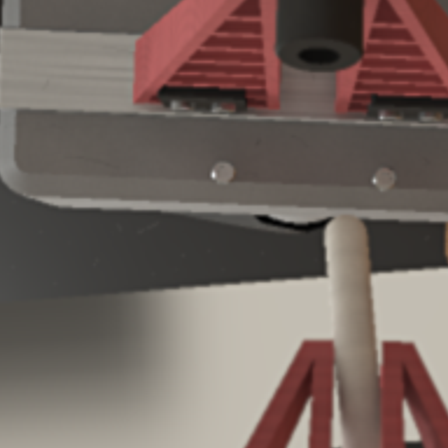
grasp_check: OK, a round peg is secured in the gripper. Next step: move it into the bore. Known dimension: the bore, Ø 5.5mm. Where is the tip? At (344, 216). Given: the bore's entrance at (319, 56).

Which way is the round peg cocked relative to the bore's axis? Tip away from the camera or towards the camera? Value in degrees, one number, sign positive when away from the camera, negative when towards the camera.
8

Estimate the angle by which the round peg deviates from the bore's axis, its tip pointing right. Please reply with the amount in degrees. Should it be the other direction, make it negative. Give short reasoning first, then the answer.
Tip at (344, 216)
20 mm back along its center line: (357, 370)
If it were straight, that would be at (341, 376)
The difference has a component of 15.8 px right
At about 8.41 px/mm, that's 15.8 / 8.41 = 1.9 mm
Its back end leans asin(1.9 / 20) = 5° that way, so its tip points left
Final answer: -5

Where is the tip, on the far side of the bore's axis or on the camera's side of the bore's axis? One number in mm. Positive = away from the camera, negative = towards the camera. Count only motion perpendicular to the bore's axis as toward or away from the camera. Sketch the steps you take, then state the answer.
Tip at (344, 216), bore at (319, 56)
Gap along the axis ≈ 21.7 mm
Pushed straight in, it lands at (347, 54)
Its miss has a component of 2.9 px towards the camera
Scale that way ≈ 3.19 px/mm
Offset = 2.9 / 3.19 = 0.9 mm
Final answer: -0.9
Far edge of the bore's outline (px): (319, 64)
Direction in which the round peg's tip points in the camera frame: [-0.08, -0.92, 0.38]
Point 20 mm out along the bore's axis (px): (315, 204)
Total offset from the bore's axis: 3.8 mm
